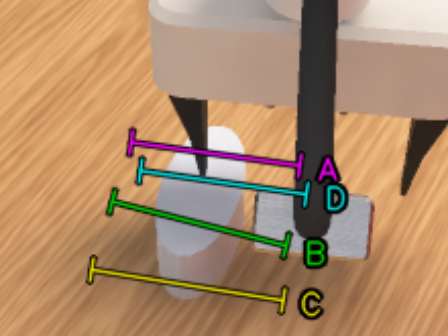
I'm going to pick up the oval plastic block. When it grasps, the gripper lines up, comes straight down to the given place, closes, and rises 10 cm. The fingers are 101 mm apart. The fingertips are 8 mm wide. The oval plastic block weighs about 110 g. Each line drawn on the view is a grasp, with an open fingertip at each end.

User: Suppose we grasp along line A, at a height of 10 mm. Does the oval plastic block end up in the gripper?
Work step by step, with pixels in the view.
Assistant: Open fingertips: (131, 142) and (299, 165)
Way in: clear.
The fingers overlap it by 25 mm from their tips.
They meet a corner or a slope.
That's too steep for friction to hold.
Answer: No
